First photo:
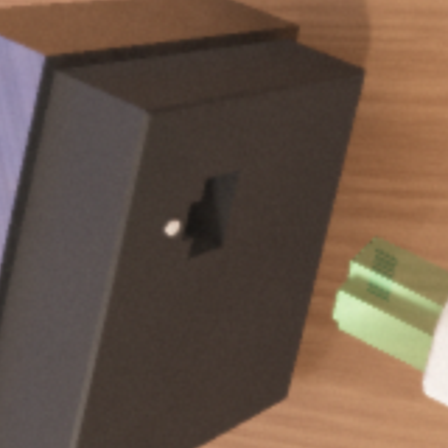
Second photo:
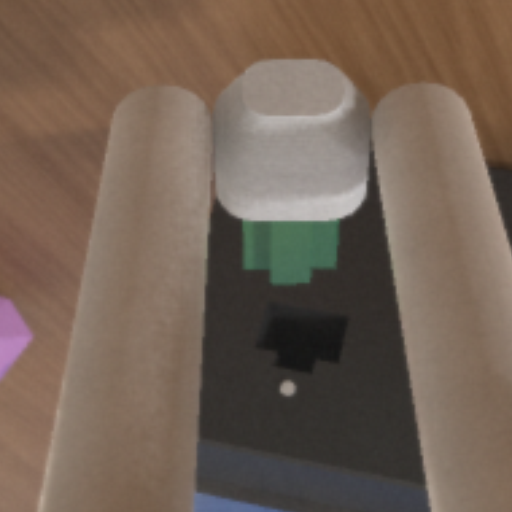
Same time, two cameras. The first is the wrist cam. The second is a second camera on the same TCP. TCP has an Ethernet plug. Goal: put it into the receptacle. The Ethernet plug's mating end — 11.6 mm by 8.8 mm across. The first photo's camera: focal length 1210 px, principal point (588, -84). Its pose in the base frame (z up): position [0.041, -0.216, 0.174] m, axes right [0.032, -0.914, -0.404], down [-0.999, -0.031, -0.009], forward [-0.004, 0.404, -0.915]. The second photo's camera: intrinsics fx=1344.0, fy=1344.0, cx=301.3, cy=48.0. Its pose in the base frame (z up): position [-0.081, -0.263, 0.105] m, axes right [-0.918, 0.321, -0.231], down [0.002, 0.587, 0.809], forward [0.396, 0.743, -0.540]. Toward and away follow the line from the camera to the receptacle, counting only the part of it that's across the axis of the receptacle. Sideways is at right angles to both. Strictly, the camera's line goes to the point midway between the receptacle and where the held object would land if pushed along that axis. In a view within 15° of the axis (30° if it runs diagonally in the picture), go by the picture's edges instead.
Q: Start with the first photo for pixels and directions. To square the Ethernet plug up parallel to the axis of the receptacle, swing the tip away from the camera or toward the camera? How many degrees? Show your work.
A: Tip at (356, 281)
10 mm back along its center line: (418, 312)
If it were straight, that would be at (415, 309)
The difference has a component of 4.5 px away from the camera
At about 2.97 px/mm, that's 4.5 / 2.97 = 1.5 mm
Its tail end leans asin(1.5 / 10) = 9° that way, so its tip points toward the camera
Answer: away, 9 degrees
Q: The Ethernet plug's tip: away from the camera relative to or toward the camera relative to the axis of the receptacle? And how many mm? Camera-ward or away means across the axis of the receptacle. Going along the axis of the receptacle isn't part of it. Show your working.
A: The first photo: tip at (356, 281), receptacle at (214, 213)
The second photo: tip at (289, 247), receptacle at (302, 331)
Let g be the gap along the axis, d the offset away from the first photo's camera, and s the offset downward in the first photo
s ≈ -0.1 mm
In the first photo it looks 21.5 mm out along the axis: 0.83 g + 0.56 d = 21.5
In the second photo it looks 0.9 mm across the axis (right is positive): 0.8 d + 0.6 s = 0.9
Solving: g = 25.1 mm, d = 1.2 mm
Answer: away, 1.2 mm
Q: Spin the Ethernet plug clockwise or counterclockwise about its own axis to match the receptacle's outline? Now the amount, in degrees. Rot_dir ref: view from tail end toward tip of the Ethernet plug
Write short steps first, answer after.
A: Across its tip, its midline runs from (349, 313) to (363, 247)
Matched to the receptacle, that would run from (343, 318) to (368, 243)
So it's rolled about 15° counterclockwise
Answer: clockwise, 15 degrees
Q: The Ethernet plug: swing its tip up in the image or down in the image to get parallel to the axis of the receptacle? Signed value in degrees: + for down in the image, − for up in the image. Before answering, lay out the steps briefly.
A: Tip at (356, 281)
10 mm back along its center line: (418, 312)
If it were straight, that would be at (415, 309)
The difference has a component of 1.3 px down in the image
At about 7.82 px/mm, that's 1.3 / 7.82 = 0.2 mm
Its tail end leans asin(0.2 / 10) = 1° that way, so its tip points up in the image
Answer: 1
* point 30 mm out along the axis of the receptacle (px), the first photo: (381, 293)
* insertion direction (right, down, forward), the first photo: [-0.88, -0.27, 0.39]
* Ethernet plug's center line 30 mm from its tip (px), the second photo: (292, 101)
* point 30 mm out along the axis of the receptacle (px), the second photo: (279, 236)
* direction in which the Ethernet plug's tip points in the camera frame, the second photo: [-0.02, 0.66, 0.76]
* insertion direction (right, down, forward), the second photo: [0.09, 0.57, 0.82]
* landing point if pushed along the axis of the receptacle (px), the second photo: (307, 326)
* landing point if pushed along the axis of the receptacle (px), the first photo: (218, 215)
